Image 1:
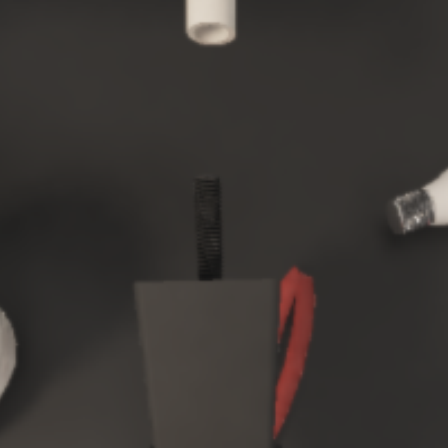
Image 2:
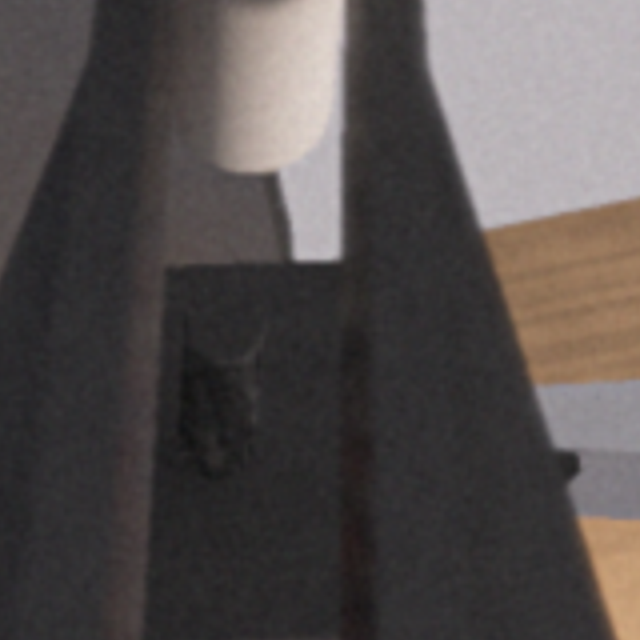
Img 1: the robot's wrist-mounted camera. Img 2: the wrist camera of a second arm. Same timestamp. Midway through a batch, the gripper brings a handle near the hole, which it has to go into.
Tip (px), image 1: [207, 178]
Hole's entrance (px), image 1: [211, 33]
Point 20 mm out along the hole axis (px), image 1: [211, 133]
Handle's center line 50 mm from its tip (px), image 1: [215, 410]
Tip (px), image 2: [226, 323]
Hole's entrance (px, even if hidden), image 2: [250, 99]
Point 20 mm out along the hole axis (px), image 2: [242, 250]
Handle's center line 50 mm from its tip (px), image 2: [204, 557]
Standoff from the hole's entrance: 29 mm
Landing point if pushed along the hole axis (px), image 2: [235, 114]
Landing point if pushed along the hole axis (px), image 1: [207, 35]
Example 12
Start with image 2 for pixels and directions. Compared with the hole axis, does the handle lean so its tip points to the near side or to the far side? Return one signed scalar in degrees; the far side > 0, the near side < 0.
-2
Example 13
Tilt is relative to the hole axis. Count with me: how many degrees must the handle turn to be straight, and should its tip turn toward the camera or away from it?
2 degrees, away from the camera.
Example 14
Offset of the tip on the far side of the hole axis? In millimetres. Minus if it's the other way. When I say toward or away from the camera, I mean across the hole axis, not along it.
-1
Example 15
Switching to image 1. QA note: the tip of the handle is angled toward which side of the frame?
Left
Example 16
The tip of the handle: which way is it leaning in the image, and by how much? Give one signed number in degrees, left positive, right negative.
2°
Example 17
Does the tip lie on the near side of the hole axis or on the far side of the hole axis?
Far side
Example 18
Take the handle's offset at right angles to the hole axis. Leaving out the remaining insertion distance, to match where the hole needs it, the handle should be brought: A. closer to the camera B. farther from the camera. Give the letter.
A
